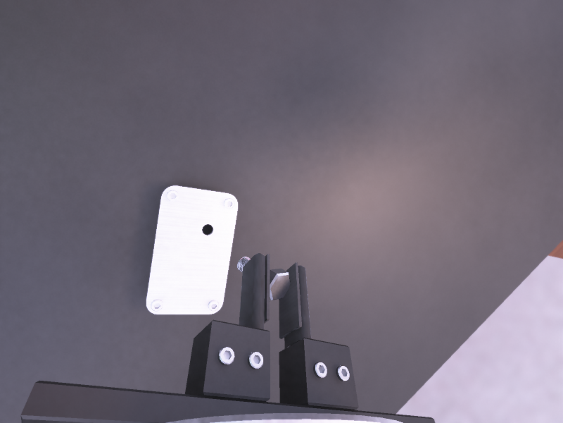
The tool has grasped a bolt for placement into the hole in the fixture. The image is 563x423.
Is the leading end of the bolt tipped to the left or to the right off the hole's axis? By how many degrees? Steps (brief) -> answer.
Leading end at [243, 263]
20 mm back along its center line: [277, 285]
If it were straight, that would be at [260, 280]
The difference has a component of 19.3 px to the right
At about 2.88 px/mm, that's 19.3 / 2.88 = 6.7 mm
Its rear end leans asin(6.7 / 20) = 20° that way, so its leading end points to the left
=> 20 deg left
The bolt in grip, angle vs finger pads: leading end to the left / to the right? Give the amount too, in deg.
22 deg left
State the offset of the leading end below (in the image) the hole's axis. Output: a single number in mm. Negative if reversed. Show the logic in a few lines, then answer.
Leading end at [243, 263], hole at [207, 229]
Gap along the axis ≈ 62.6 mm
Pushed straight in, it lands at [212, 233]
Its miss has a component of 4.1 px toward the bottom of the picture
Scale that way ≈ 1.76 px/mm
Offset = 4.1 / 1.76 = 2.3 mm
=> 2.3
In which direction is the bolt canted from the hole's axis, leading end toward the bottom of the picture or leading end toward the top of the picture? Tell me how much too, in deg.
9 deg up
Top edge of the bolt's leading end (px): [243, 256]
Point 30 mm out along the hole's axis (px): [218, 240]
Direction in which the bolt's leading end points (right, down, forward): [-0.67, -0.23, 0.71]
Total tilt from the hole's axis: 22 deg
